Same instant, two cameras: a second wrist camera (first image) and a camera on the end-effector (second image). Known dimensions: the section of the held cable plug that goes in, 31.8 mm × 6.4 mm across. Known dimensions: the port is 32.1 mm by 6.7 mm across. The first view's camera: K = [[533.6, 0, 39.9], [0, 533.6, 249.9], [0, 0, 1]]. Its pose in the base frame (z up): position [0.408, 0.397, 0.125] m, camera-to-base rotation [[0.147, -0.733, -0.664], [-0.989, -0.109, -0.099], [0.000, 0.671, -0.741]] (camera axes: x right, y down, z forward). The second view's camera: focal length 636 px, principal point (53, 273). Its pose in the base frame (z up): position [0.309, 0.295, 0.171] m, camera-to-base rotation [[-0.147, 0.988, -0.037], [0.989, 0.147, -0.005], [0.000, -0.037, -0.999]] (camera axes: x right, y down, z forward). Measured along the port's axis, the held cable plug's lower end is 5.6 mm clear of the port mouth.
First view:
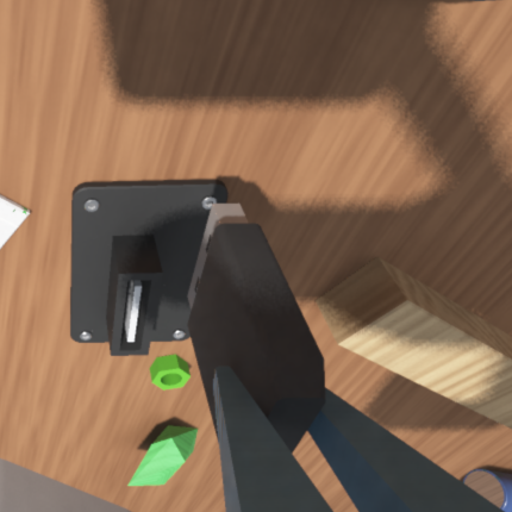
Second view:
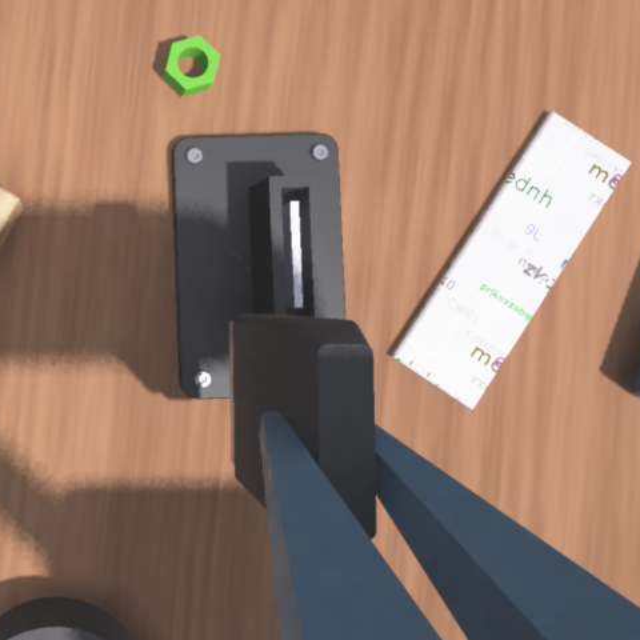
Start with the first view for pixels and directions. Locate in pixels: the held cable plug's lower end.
(211, 252)
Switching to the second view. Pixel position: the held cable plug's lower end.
(243, 391)
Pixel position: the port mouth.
(297, 254)
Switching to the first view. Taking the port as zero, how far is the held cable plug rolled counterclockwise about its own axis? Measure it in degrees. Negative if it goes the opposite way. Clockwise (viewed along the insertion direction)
-2
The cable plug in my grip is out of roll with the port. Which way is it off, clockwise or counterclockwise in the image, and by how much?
Clockwise, by 2°.
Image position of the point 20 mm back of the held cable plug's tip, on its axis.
(232, 312)
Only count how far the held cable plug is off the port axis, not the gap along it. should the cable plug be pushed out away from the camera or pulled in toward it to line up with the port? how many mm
pushed out away from the camera, 25.3 mm
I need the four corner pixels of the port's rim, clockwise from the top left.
(127, 280), (151, 280), (140, 350), (119, 350)
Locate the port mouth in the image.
(134, 317)
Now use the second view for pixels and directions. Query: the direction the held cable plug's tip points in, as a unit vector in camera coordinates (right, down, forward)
[0.00, 0.04, 1.00]
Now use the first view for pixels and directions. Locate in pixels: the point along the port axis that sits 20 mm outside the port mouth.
(144, 373)
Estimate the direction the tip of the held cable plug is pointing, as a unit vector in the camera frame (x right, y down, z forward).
[0.00, -0.67, 0.74]
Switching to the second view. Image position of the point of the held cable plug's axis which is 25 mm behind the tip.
(283, 410)
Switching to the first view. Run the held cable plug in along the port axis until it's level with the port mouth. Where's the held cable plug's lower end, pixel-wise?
(206, 238)
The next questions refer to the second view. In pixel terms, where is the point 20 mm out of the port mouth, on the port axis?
(334, 247)
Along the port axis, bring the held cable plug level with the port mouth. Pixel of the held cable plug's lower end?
(236, 387)
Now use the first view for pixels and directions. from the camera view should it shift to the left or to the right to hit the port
to the left
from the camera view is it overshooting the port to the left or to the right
to the right
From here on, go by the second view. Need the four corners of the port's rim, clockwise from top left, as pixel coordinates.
(281, 187), (308, 186), (314, 321), (286, 321)
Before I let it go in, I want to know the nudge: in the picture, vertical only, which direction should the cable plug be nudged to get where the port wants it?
Up
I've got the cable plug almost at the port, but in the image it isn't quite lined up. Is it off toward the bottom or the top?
bottom
